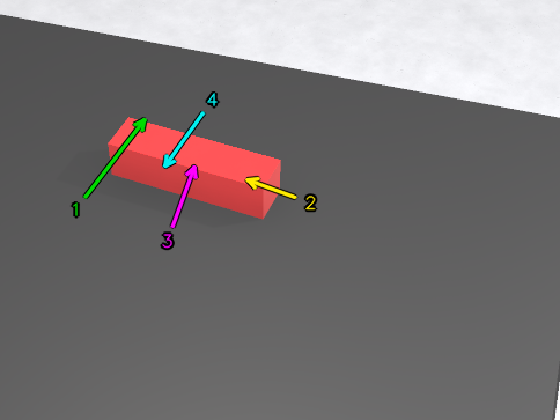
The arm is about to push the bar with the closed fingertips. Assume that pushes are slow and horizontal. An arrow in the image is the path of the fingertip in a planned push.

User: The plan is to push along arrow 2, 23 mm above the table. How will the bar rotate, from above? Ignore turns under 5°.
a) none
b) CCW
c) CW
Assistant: a
